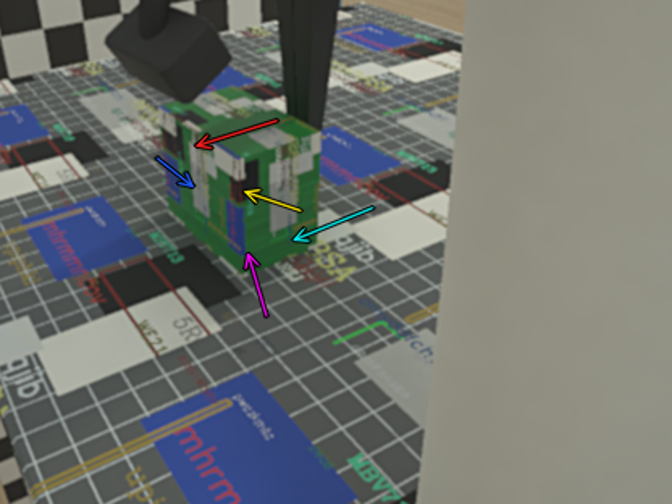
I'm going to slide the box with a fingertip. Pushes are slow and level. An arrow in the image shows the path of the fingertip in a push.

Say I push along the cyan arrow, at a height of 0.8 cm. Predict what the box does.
It slides, and turns clockwise by about 20° (seen from above).
